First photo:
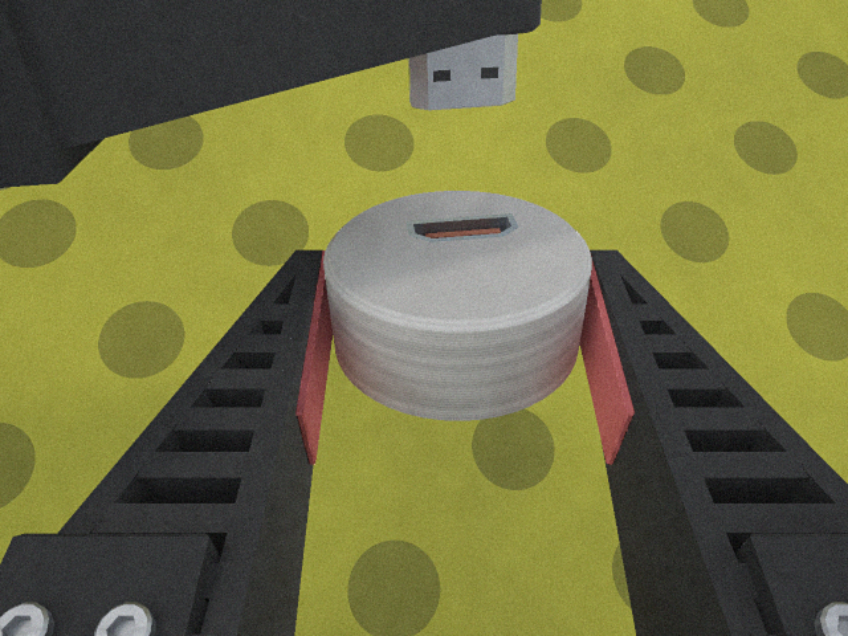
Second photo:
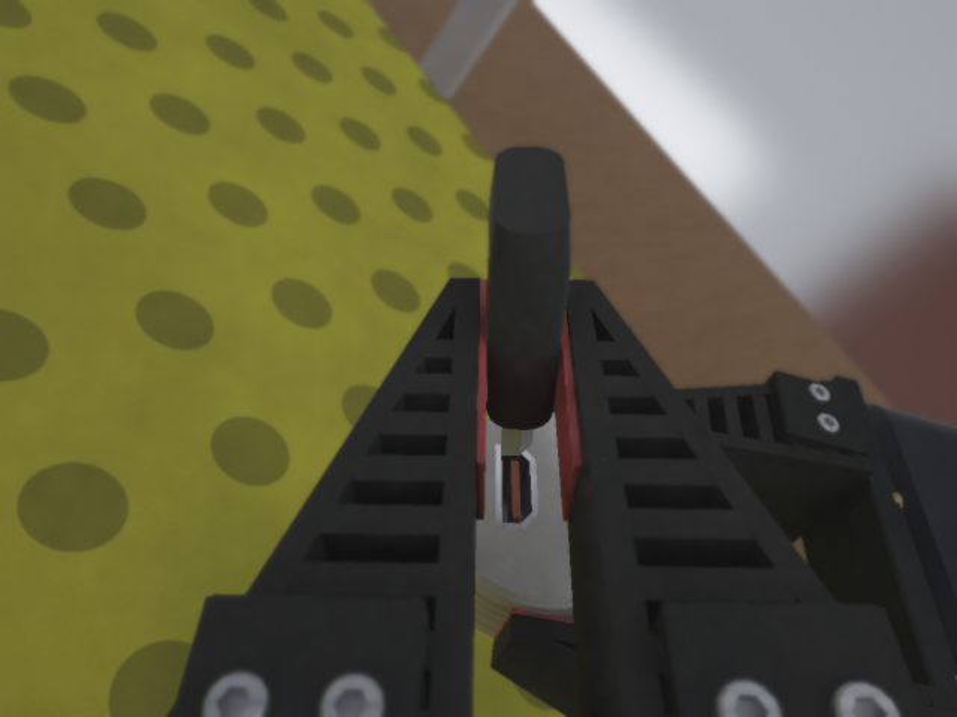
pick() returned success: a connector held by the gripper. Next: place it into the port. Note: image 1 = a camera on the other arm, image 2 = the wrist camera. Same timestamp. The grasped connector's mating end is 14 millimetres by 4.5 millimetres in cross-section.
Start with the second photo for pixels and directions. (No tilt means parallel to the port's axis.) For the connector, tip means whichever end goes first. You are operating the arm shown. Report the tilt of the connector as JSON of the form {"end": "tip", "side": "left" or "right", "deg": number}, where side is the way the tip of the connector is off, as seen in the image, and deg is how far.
{"end": "tip", "side": "right", "deg": 3}
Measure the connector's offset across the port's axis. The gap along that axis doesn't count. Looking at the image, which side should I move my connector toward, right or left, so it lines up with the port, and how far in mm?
Right, 2 mm
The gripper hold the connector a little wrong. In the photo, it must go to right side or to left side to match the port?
Right side
